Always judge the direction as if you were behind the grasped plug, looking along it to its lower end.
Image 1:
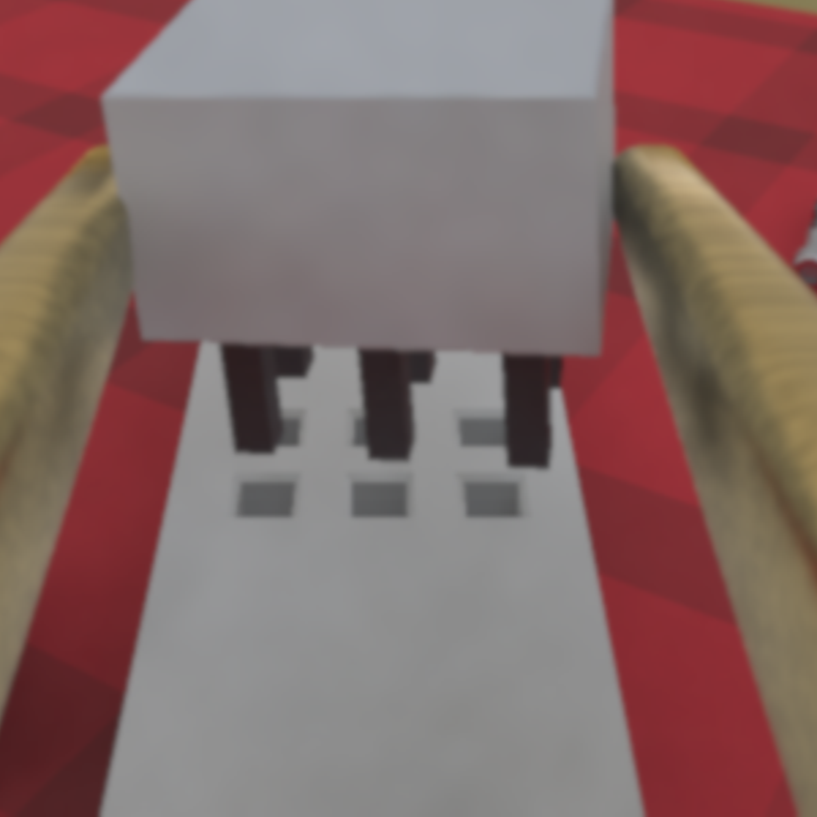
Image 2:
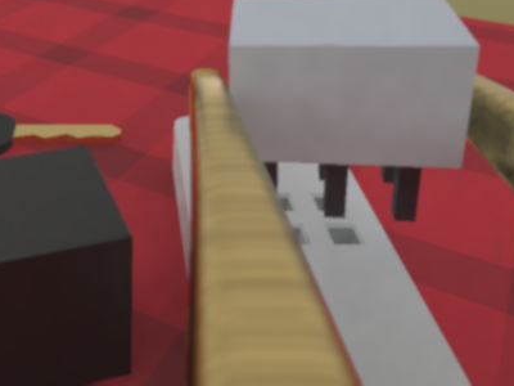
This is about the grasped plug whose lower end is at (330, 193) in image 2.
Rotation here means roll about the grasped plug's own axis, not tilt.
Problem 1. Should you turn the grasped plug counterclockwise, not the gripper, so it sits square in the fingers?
Yes

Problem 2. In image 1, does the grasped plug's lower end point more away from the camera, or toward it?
Away
